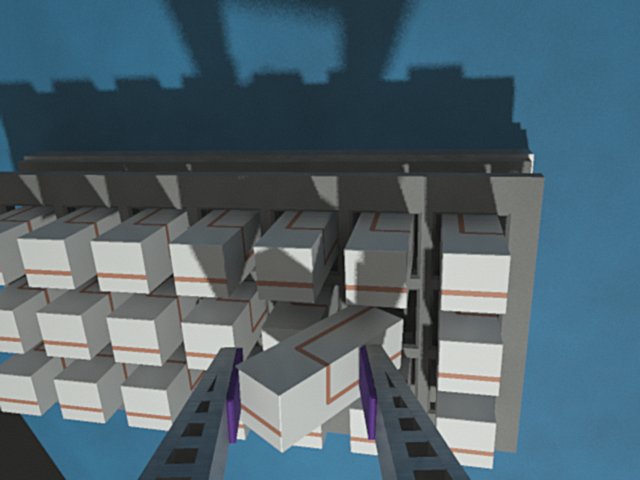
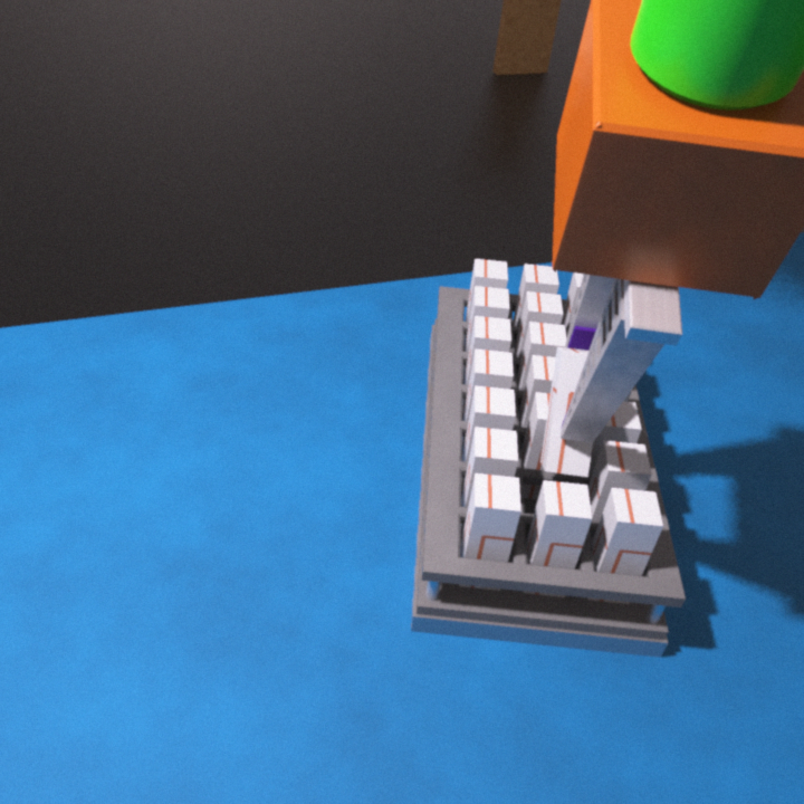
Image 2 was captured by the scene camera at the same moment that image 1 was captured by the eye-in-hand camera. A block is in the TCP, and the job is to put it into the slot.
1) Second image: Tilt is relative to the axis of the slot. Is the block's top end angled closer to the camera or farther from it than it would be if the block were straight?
It's angled farther from the camera.
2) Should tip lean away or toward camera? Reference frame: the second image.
away
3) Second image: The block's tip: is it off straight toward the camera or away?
Toward, by 31°.
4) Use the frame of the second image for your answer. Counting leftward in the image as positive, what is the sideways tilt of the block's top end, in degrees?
8°
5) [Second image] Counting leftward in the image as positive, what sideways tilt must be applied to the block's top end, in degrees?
-8°
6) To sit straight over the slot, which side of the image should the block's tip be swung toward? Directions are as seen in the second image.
Left
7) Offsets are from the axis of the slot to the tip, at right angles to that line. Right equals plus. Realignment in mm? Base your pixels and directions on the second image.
-3 mm
